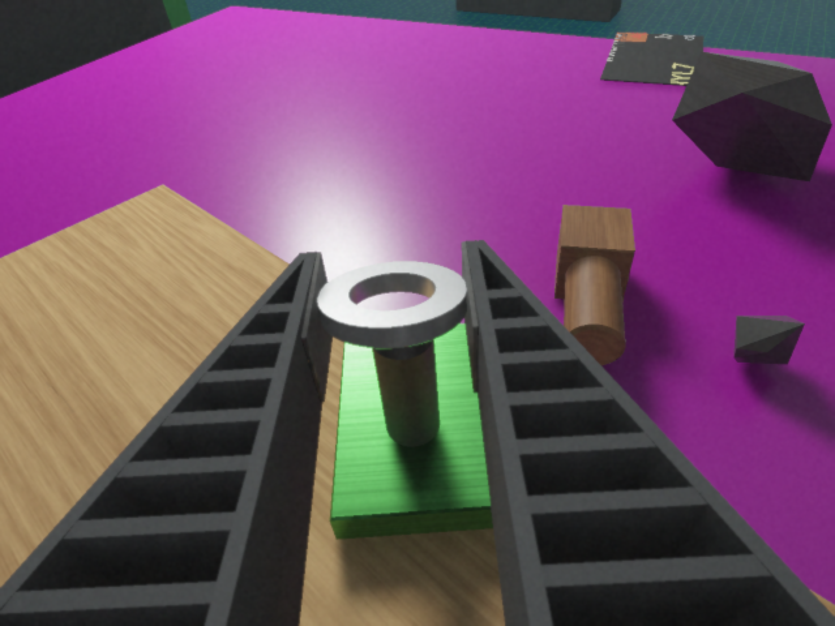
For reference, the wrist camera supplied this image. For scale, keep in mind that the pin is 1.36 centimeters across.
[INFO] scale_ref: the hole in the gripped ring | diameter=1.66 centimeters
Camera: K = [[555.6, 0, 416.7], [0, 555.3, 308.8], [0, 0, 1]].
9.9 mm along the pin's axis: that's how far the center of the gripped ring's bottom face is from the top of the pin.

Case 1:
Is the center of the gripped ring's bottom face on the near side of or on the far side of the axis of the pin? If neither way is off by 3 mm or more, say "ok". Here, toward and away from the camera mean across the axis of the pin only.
Near side
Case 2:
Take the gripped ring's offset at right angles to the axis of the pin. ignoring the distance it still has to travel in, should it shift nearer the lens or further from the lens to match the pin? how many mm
further from the lens, 5.0 mm
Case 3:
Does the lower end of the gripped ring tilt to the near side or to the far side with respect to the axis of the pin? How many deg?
Near side, 15°
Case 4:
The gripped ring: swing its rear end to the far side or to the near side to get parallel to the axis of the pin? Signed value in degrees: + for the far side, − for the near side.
-15
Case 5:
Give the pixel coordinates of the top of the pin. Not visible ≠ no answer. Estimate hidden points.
(401, 329)
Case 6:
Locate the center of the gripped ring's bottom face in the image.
(394, 311)
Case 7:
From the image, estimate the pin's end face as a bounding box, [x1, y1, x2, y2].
[378, 313, 423, 345]
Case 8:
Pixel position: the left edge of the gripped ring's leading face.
(321, 318)
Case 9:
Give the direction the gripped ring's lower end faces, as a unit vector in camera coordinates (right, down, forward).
[0.07, 0.89, 0.46]
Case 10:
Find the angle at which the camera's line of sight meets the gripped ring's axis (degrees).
63°
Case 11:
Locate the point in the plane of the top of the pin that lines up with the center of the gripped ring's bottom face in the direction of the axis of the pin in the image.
(398, 346)
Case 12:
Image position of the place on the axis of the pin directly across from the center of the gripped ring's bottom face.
(396, 293)
